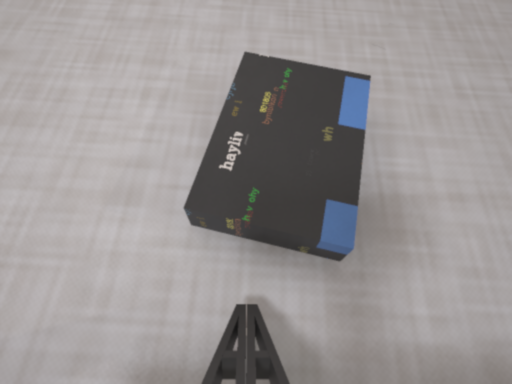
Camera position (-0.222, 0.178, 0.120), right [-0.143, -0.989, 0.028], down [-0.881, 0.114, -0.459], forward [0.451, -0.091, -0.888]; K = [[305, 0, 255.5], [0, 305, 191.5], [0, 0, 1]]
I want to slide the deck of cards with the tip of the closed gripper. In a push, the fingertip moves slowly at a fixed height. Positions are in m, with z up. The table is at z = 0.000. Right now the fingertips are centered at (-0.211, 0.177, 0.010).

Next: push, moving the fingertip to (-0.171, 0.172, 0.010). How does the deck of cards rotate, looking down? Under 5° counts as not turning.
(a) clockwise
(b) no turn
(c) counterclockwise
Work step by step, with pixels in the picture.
The push goes from (246, 312) to (245, 203).
In the picture, it goes mostly up.
The center of mass is at (287, 145).
The push's line passes left of the center of mass.
Pushing up, left of the center of mass, turns it clockwise.
Answer: a

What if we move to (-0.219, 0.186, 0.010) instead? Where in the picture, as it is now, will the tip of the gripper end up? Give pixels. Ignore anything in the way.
(222, 343)

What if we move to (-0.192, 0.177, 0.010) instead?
(240, 258)
